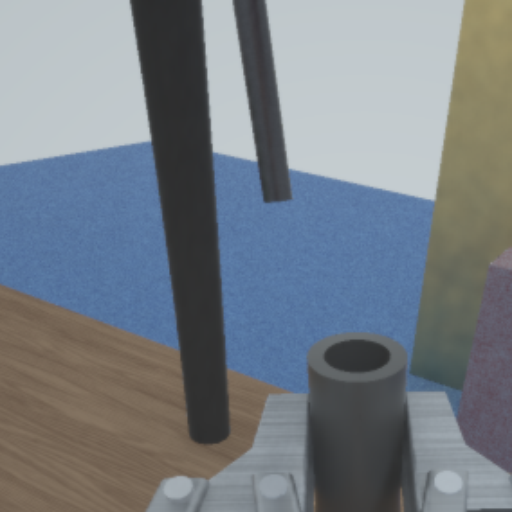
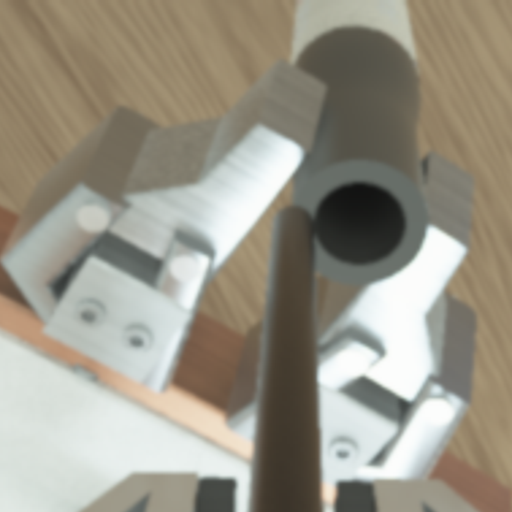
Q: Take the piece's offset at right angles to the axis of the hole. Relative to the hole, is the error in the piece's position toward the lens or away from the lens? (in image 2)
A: Toward the lens

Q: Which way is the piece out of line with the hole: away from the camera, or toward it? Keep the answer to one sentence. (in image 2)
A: It is out of line toward the camera.

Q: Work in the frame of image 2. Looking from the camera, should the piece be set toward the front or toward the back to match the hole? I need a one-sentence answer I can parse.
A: It should be set toward the back.

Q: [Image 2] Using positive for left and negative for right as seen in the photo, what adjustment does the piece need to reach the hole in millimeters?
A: -7.9 mm

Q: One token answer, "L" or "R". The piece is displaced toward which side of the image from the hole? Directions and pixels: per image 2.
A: L

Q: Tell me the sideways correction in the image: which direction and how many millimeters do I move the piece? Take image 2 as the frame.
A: Right, 7.9 mm

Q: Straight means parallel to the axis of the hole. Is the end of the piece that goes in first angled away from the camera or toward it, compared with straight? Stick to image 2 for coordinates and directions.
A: away
